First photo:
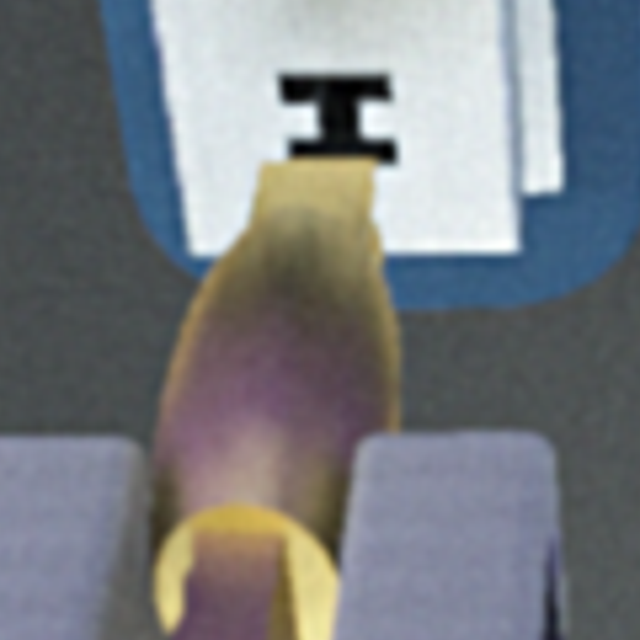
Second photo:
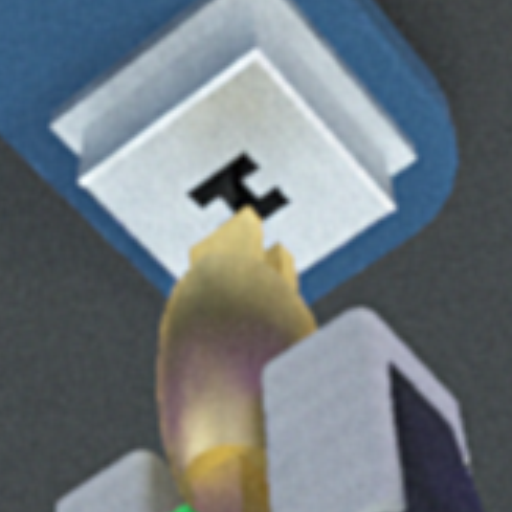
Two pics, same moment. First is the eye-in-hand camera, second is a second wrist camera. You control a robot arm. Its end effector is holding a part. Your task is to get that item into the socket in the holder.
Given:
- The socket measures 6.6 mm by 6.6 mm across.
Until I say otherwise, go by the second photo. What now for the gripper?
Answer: It's lined up and straight, so push it straight in.
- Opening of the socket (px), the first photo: (338, 120)
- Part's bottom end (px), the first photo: (323, 204)
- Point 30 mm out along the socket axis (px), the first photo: (275, 464)
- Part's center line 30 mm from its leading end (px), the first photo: (253, 580)
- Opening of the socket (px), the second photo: (238, 197)
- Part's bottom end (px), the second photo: (241, 250)
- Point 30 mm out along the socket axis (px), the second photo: (250, 416)
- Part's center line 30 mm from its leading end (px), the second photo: (254, 490)
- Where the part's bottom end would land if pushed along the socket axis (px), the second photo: (238, 197)
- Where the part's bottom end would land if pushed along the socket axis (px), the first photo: (338, 120)
